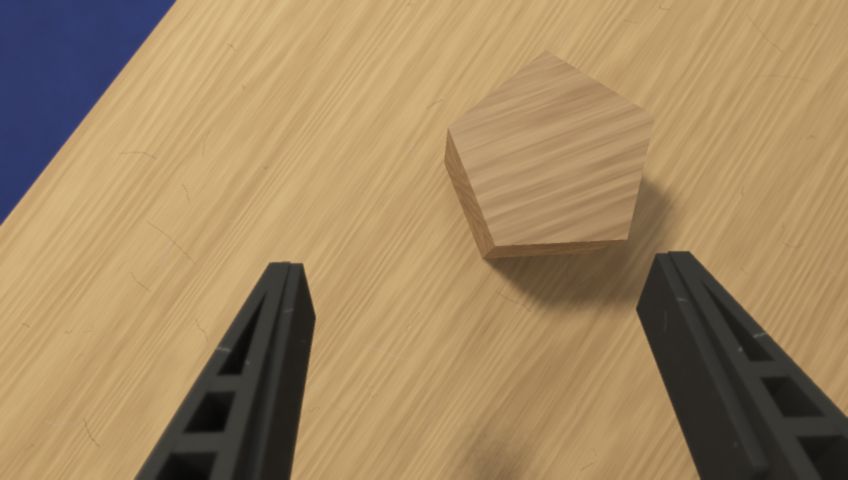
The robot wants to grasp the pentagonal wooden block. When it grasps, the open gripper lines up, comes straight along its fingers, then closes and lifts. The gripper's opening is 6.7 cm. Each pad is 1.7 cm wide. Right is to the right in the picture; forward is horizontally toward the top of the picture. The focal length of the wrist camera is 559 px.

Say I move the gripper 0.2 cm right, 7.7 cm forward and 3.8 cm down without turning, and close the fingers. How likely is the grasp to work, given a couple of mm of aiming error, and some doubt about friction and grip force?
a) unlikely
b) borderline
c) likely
a

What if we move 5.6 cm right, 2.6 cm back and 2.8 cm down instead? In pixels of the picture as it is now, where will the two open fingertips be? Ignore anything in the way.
(561, 399) and (837, 391)
